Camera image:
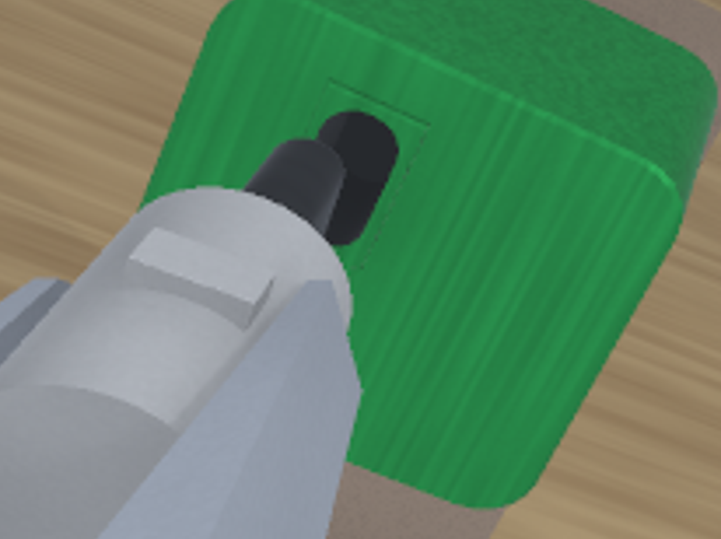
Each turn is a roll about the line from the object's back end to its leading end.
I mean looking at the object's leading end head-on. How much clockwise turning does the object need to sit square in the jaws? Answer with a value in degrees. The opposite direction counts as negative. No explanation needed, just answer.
27
